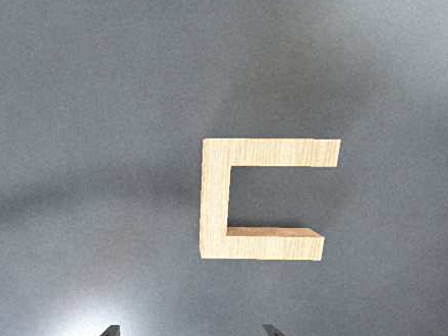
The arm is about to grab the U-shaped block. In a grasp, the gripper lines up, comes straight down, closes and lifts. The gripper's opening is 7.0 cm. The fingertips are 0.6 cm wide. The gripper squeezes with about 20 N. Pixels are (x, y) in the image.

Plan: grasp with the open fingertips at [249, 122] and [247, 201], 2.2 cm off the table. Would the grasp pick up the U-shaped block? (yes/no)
yes
